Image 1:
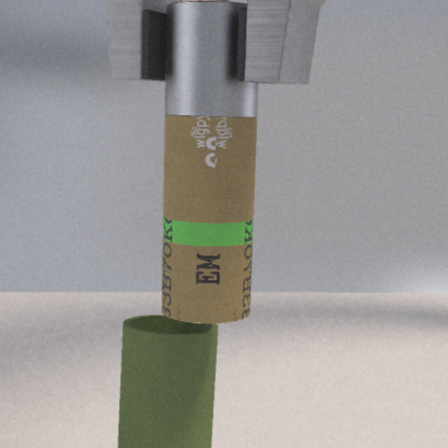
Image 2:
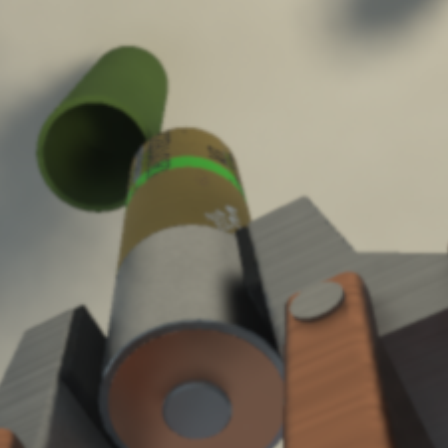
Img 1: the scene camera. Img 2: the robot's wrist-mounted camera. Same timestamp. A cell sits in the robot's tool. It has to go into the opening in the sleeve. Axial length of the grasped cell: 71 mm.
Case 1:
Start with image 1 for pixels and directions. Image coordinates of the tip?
(205, 312)
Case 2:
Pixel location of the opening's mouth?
(170, 324)
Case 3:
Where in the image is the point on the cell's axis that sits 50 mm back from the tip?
(211, 97)
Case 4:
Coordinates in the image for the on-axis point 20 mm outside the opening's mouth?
(174, 247)
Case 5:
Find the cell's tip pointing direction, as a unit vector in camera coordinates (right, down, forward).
[-0.03, 0.98, 0.18]
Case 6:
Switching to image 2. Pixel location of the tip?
(184, 179)
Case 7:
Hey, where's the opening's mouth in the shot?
(95, 155)
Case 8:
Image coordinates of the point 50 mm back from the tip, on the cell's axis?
(191, 310)
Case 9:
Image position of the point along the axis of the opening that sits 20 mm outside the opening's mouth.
(81, 185)
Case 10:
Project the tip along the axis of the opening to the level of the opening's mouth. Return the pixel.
(184, 169)
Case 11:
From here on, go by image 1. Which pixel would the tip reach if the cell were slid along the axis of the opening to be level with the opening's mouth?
(204, 340)
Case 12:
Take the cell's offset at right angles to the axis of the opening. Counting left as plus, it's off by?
-8.4 mm
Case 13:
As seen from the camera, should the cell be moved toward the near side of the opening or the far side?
far
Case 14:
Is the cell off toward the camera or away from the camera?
toward the camera
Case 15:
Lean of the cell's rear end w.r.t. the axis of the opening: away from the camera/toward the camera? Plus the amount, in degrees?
toward, 3°
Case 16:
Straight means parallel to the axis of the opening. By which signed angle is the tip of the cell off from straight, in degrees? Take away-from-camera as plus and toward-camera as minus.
+3°
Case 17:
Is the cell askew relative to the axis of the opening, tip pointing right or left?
right
